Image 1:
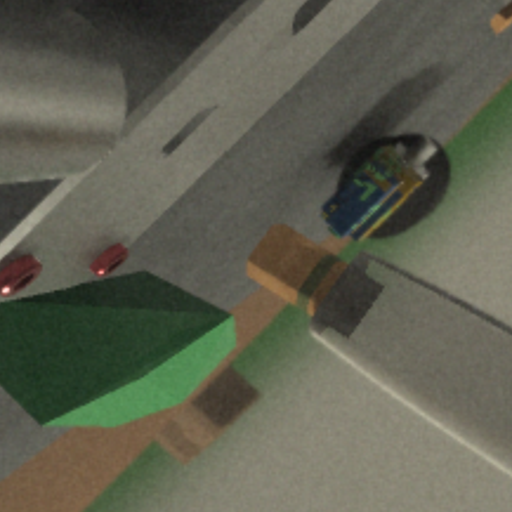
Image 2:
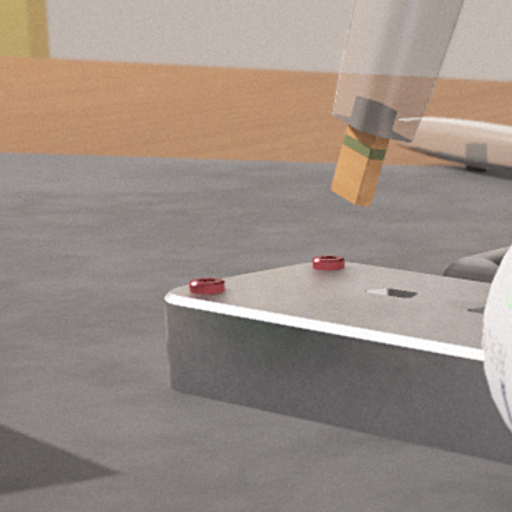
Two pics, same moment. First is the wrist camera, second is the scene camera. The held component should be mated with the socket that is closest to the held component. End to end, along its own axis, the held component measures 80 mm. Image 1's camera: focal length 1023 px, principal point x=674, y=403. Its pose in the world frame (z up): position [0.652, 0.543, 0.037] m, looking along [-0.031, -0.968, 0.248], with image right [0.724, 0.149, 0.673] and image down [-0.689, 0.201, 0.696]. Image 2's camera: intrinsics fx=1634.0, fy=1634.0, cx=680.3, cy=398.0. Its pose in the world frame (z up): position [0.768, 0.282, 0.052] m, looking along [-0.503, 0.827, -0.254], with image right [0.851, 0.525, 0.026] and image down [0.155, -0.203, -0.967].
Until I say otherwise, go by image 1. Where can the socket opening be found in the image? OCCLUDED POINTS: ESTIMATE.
x=186, y=131

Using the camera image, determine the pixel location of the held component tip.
x=262, y=245

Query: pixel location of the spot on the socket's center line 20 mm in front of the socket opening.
x=343, y=282

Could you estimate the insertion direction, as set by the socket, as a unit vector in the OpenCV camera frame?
[-0.67, -0.70, -0.25]

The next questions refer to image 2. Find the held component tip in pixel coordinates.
x=352, y=199

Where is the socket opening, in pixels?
x=394, y=292

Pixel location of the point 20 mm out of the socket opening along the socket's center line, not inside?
x=391, y=131

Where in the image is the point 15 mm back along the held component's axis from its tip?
x=385, y=81

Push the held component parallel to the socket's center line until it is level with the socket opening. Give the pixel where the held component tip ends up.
x=355, y=293

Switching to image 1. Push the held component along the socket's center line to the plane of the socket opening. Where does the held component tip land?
x=171, y=158

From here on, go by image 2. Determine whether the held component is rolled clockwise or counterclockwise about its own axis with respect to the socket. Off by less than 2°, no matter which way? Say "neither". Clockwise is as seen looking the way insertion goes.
clockwise

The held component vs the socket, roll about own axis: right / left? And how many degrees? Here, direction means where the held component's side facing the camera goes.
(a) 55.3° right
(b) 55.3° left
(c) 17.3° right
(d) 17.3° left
d

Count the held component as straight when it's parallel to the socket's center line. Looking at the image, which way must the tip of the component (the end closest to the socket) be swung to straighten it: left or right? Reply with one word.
right

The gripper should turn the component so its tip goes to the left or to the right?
So the tip goes to the right.
